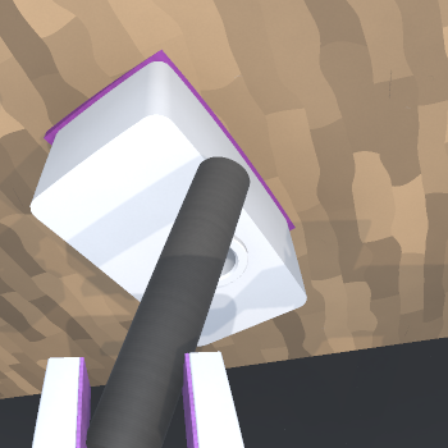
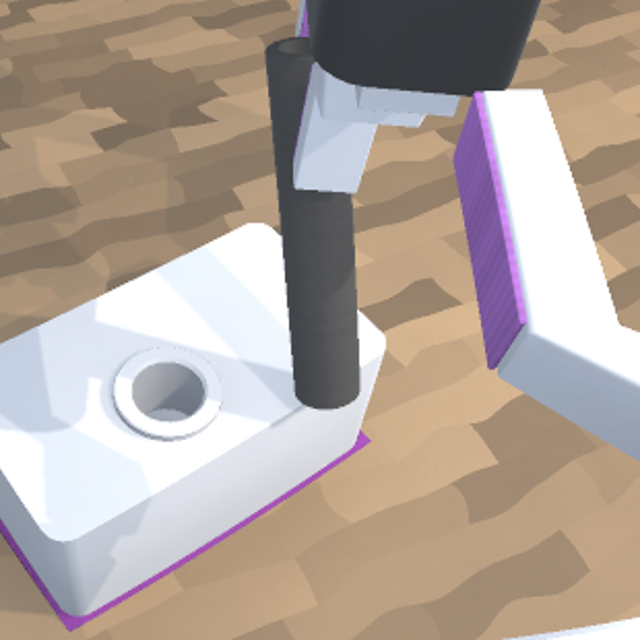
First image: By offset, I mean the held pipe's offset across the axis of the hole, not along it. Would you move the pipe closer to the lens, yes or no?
No
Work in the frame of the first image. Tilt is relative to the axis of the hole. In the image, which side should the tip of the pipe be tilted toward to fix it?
Left
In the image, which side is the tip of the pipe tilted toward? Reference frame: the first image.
Right
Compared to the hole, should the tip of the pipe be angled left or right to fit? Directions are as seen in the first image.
Left.
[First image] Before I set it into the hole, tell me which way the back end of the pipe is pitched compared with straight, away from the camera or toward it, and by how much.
Away from the camera by 6°
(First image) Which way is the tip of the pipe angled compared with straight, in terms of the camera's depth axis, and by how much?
Toward the camera, 6°
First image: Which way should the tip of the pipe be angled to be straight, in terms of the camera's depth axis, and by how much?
Away from the camera, 6°
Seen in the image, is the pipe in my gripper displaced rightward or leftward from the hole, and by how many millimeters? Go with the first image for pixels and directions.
Rightward, 7 mm
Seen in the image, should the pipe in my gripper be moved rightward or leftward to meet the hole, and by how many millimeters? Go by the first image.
Leftward, 7 mm
